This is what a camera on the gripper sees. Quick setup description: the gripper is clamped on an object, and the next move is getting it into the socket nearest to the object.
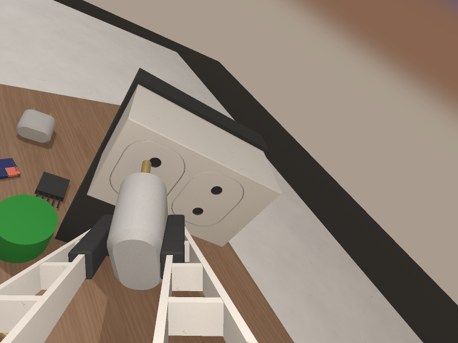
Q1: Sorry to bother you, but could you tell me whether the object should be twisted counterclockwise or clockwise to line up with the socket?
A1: Clockwise

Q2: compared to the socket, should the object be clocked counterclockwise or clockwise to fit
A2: clockwise

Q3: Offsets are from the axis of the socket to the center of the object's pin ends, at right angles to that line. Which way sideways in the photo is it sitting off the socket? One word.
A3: right

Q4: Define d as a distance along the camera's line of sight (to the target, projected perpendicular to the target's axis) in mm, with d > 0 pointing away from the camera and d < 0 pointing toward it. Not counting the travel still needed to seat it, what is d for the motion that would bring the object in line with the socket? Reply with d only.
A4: 4.1
